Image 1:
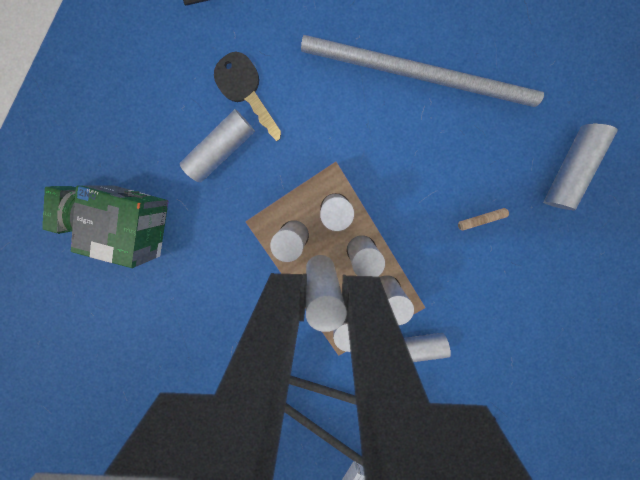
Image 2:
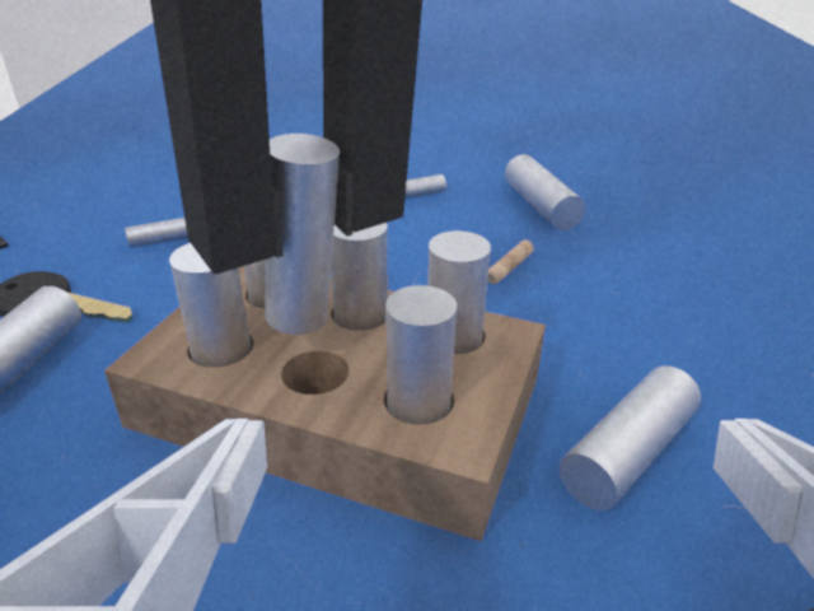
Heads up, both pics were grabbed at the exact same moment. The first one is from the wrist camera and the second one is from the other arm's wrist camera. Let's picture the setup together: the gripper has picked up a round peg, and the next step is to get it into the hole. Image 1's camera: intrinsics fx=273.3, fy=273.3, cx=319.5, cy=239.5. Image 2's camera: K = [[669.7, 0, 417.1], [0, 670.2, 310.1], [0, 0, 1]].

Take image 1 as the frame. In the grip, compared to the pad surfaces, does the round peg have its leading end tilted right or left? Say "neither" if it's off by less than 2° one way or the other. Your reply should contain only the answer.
Left

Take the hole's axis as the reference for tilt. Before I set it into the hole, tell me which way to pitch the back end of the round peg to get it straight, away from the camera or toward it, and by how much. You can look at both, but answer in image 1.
Toward the camera by 5°

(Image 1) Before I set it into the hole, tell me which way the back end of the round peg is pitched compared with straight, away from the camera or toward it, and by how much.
Away from the camera by 5°

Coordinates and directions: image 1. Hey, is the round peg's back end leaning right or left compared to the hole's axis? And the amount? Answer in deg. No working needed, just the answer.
Right, 5°

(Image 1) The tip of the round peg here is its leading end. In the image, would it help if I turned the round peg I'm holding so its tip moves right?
Yes

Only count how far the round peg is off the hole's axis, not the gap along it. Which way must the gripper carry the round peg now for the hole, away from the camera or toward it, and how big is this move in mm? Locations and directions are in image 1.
Away from the camera, 7.8 mm.
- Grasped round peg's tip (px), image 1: (320, 268)
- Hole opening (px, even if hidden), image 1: (320, 274)
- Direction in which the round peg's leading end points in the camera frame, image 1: [-0.05, -0.29, 0.96]
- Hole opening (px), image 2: (315, 371)
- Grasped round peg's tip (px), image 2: (296, 315)
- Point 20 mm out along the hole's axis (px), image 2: (309, 305)
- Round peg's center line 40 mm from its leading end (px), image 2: (302, 164)
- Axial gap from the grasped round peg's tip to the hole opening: 12.5 mm
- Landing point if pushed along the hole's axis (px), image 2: (300, 355)
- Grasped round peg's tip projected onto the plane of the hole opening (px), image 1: (320, 261)

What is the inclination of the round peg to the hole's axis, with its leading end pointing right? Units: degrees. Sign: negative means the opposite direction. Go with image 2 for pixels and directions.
-6

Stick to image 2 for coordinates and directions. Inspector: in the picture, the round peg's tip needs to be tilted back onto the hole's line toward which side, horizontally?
Right
